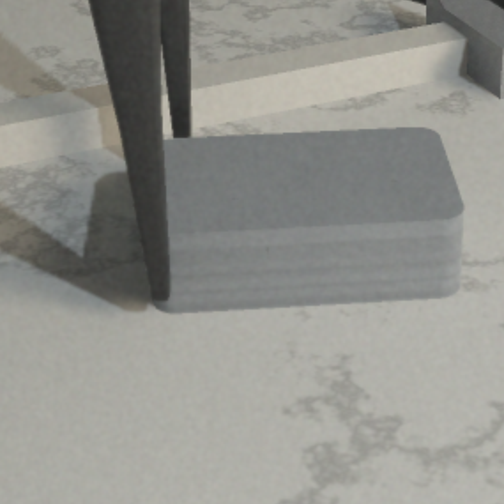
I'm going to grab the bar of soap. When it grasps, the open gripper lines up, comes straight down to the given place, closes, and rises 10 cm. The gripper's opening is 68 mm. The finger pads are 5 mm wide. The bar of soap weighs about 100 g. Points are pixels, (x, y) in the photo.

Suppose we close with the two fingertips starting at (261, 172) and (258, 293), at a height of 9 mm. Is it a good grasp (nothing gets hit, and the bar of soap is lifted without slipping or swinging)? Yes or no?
Yes
